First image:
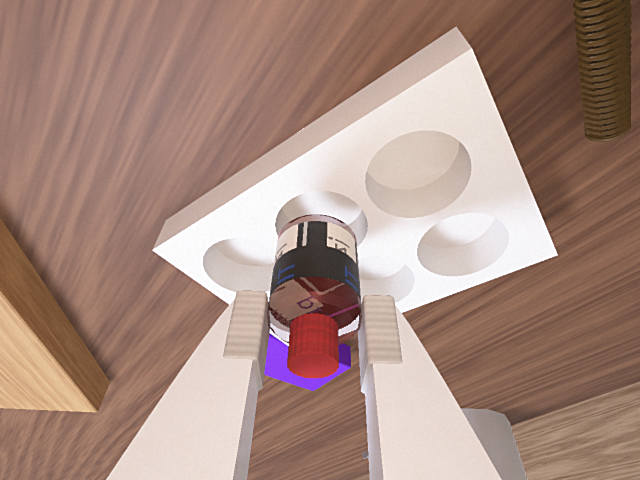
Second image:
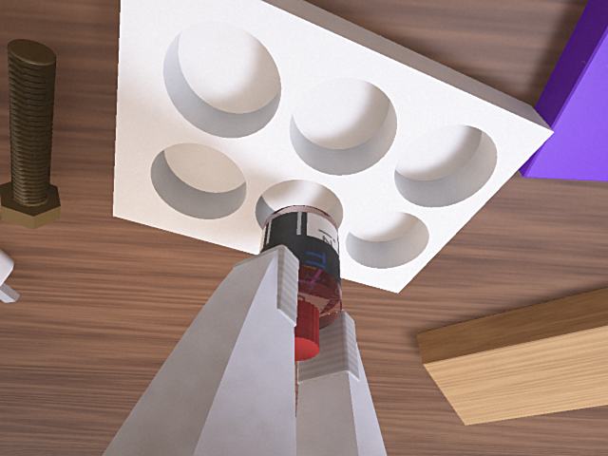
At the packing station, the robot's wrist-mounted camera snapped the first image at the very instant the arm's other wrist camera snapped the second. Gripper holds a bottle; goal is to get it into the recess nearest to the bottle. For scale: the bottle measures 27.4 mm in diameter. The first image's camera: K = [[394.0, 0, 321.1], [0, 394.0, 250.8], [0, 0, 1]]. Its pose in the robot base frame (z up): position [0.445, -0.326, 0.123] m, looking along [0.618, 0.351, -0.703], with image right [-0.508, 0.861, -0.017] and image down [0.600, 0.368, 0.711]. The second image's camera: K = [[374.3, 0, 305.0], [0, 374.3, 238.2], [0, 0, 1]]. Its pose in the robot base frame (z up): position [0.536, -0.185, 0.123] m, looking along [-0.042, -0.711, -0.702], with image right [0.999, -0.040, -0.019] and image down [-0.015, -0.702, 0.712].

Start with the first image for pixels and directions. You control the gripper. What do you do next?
It's lined up and straight, so push it straight in.
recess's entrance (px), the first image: (321, 228)
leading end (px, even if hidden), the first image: (317, 241)
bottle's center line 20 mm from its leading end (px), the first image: (315, 285)
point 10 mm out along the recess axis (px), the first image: (320, 247)
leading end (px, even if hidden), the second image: (300, 230)
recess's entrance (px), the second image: (299, 215)
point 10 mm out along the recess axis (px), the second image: (298, 233)
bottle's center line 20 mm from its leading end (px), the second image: (298, 272)
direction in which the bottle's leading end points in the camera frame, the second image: [0.02, -0.71, 0.70]
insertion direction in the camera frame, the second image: [0.02, -0.71, 0.70]
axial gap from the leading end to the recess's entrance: 6.7 mm
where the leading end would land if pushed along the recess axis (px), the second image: (301, 217)
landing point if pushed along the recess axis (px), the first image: (317, 228)
